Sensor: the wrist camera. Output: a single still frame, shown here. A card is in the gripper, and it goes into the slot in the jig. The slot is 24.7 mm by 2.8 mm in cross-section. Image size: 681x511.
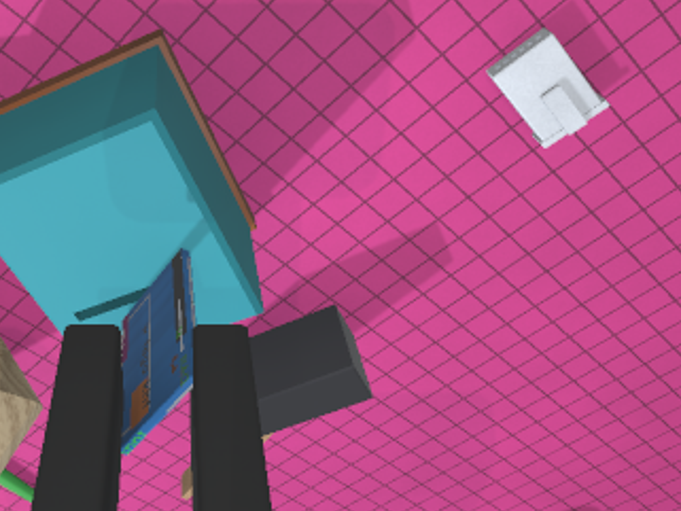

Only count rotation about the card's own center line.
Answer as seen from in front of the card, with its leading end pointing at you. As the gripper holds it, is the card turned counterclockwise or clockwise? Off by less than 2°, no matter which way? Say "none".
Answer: counterclockwise
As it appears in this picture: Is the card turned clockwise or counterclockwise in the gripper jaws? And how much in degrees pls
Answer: clockwise, 31.9°
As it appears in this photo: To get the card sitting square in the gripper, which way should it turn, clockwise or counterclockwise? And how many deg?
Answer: counterclockwise, 31.9°
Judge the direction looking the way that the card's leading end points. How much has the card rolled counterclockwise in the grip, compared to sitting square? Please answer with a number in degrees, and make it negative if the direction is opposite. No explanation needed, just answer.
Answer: -31.9
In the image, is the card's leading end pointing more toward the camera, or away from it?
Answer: away
